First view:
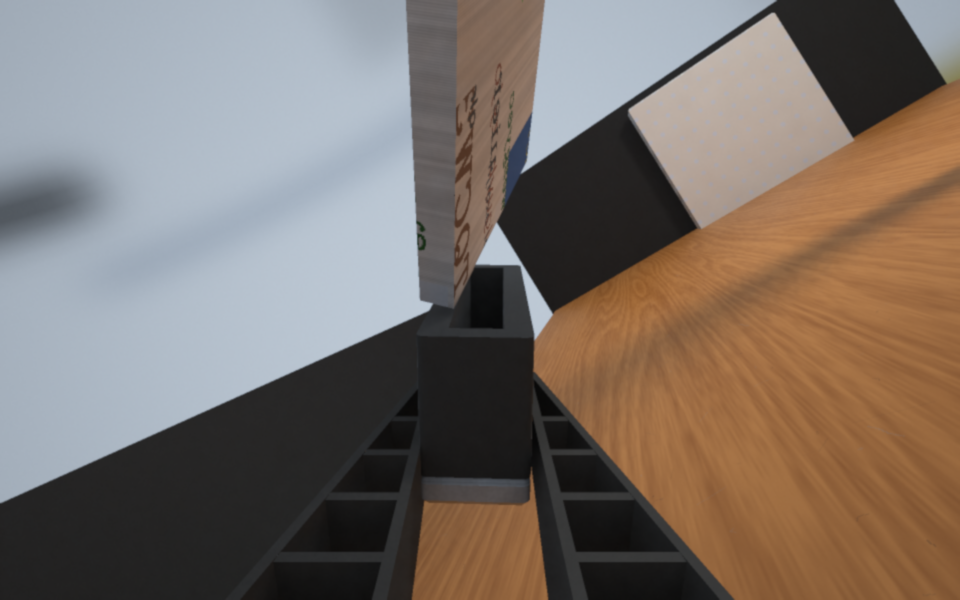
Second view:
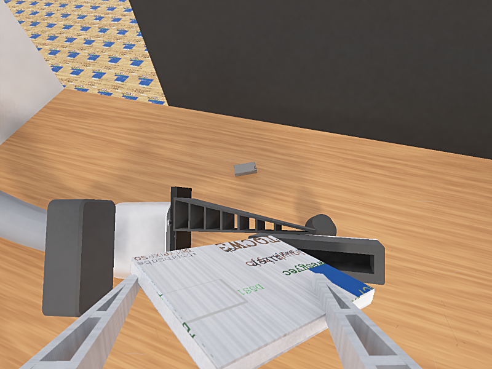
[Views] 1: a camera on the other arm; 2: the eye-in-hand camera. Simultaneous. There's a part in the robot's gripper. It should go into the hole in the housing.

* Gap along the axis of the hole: 16.4 mm
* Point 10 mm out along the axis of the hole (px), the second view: [308, 261]
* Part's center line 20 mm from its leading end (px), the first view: [486, 142]
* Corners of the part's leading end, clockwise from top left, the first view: [504, 159], [524, 162], [451, 309], [423, 302]
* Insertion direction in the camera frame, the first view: [0.00, 0.97, 0.23]
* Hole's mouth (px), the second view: [310, 258]
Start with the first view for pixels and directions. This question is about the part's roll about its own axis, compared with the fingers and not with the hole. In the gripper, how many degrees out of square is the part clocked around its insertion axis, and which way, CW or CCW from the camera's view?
13° CW
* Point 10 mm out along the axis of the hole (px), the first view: [483, 248]
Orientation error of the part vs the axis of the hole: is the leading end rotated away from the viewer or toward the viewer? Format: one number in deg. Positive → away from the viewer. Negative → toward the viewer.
30
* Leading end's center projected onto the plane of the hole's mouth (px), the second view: [316, 258]
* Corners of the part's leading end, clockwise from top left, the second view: [271, 236], [374, 289], [371, 301], [270, 245]
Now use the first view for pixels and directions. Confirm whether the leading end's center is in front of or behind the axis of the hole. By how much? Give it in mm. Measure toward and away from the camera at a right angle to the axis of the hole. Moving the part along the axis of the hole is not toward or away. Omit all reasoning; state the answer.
Behind, 3.3 mm
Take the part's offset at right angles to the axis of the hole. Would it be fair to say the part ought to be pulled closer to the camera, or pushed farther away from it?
pulled
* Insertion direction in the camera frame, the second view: [0.33, 0.07, 0.94]
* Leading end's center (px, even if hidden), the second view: [313, 263]
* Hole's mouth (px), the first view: [482, 290]
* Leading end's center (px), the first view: [482, 220]
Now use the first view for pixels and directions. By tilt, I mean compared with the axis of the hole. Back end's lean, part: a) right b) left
a
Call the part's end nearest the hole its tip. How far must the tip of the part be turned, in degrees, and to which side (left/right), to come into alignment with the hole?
2 degrees, right
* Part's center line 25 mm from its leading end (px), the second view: [280, 273]
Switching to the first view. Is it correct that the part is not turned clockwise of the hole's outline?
No
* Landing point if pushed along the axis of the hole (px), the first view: [482, 287]
